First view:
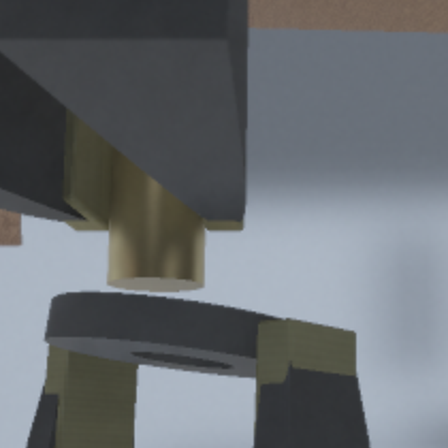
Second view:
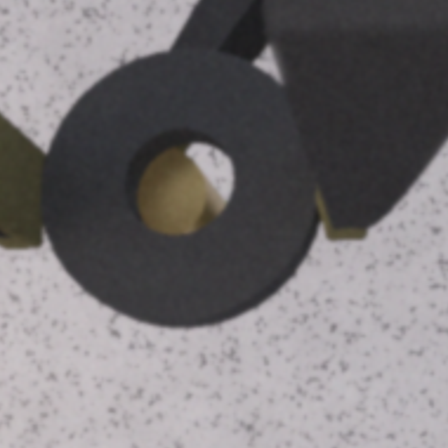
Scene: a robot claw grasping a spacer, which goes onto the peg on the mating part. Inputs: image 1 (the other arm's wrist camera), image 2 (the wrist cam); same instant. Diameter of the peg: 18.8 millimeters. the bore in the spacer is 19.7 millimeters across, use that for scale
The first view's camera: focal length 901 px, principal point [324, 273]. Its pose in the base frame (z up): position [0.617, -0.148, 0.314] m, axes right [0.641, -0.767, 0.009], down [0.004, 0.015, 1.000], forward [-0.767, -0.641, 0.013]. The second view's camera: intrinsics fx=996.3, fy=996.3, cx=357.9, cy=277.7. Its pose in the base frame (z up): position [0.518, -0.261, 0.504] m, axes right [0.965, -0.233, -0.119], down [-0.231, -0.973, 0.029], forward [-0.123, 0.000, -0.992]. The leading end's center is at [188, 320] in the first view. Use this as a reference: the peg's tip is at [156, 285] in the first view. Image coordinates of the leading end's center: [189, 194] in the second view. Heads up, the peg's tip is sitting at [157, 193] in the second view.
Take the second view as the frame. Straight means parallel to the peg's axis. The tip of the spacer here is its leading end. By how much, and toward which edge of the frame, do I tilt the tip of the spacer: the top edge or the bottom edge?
6° toward the top edge
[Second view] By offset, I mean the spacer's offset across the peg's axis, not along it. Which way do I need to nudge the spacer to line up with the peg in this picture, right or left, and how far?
Left, 7.6 mm
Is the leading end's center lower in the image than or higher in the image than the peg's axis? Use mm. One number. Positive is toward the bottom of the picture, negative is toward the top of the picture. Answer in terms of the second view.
1.7
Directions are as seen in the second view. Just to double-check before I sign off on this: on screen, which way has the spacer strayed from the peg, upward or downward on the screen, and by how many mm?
Downward, 1.7 mm
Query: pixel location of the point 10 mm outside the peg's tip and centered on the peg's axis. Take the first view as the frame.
[154, 336]
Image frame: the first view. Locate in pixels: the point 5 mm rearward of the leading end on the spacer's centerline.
[184, 346]
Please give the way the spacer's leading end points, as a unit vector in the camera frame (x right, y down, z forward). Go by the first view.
[0.12, -0.97, 0.20]
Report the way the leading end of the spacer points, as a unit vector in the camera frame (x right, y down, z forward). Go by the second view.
[0.09, 0.22, 0.97]
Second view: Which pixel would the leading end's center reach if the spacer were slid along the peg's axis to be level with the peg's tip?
[196, 201]
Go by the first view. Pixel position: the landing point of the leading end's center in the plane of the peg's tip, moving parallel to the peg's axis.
[189, 282]
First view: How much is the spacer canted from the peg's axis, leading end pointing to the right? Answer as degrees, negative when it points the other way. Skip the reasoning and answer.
7
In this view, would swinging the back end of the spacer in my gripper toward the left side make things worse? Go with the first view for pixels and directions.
Yes
